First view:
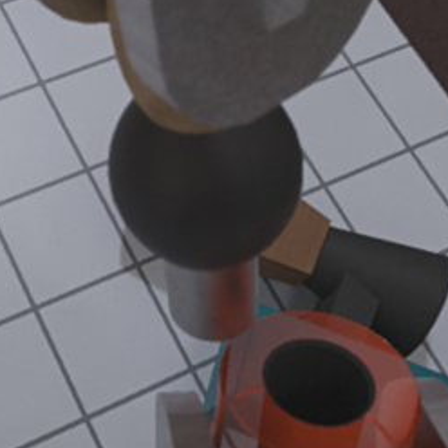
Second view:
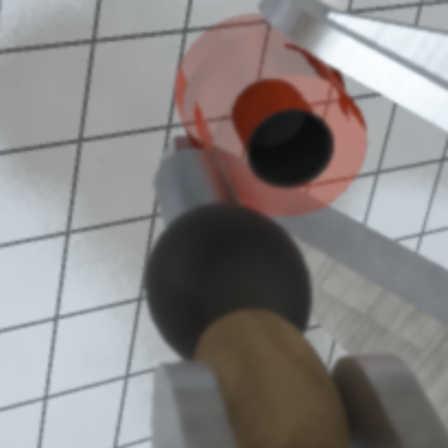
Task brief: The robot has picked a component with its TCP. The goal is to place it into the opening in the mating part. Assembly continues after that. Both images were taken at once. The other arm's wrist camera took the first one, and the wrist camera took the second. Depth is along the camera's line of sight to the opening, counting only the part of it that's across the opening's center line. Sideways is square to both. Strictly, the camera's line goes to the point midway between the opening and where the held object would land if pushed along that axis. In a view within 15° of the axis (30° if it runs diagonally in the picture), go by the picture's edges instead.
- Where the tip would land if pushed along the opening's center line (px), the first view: (212,315)
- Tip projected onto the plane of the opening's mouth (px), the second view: (188,173)
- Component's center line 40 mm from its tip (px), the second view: (266,406)
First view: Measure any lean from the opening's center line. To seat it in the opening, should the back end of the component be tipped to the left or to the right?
right
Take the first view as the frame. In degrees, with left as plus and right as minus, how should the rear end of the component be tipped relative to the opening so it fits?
-5°
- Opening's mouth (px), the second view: (290,149)
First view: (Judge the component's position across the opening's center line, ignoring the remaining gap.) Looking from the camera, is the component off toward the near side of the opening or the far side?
Far side
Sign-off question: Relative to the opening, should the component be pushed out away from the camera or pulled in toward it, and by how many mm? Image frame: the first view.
In toward the camera, 6.3 mm
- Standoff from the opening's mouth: 1.4 mm
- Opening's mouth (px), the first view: (318,380)
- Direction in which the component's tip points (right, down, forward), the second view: [-0.01, -0.48, 0.87]
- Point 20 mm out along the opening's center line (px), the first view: (345,239)
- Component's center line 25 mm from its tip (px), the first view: (202,146)
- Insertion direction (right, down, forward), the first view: [0.07, 0.80, 0.60]
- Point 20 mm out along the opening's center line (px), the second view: (333,221)
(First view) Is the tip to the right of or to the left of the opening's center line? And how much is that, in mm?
Left, 11.7 mm
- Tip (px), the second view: (190,178)
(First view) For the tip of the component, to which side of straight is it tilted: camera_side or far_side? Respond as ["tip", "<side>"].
["tip", "far_side"]
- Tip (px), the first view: (213,306)
